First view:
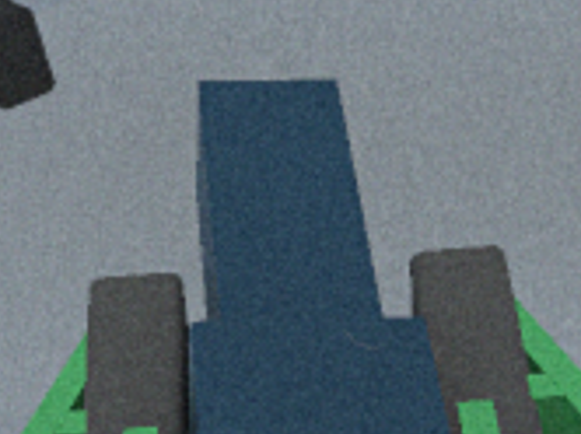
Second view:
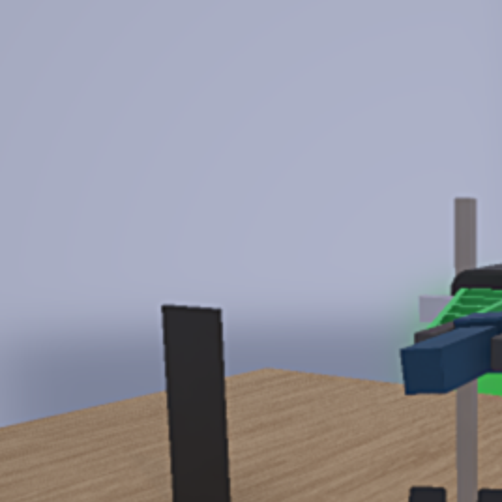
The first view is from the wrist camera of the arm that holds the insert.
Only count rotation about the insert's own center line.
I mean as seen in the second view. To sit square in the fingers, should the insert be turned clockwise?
Yes

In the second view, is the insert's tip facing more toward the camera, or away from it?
Toward

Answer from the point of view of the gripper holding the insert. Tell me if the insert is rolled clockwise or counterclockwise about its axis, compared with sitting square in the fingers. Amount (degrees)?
Clockwise, 6°

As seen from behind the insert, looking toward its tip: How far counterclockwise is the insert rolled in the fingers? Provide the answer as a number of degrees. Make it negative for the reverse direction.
-6
